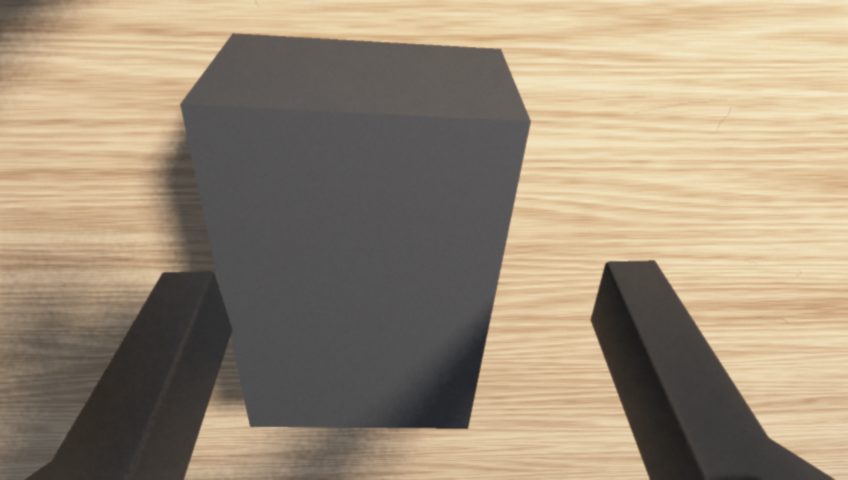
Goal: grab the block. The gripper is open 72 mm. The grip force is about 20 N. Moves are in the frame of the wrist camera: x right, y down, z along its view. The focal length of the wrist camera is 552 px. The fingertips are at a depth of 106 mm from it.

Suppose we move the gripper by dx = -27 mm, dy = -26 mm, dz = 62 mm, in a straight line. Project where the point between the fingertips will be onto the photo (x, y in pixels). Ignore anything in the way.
(326, 191)

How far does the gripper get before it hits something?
About 18 mm
